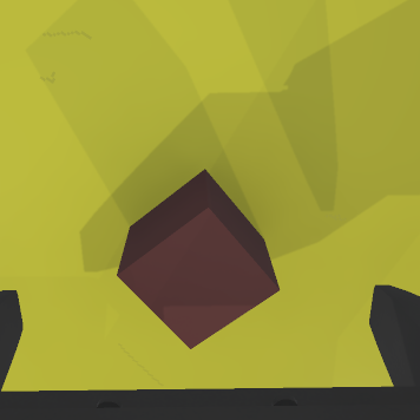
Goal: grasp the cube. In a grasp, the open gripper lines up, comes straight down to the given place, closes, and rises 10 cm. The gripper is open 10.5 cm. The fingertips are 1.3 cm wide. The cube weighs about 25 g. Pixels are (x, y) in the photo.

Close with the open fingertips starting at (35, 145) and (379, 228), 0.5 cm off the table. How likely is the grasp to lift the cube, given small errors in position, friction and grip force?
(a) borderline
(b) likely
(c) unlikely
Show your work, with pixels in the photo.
Way in: clear.
The fingers overlap it by 2.5 cm from their tips.
They meet a corner or a slope.
That's too steep for friction to hold.
Answer: c
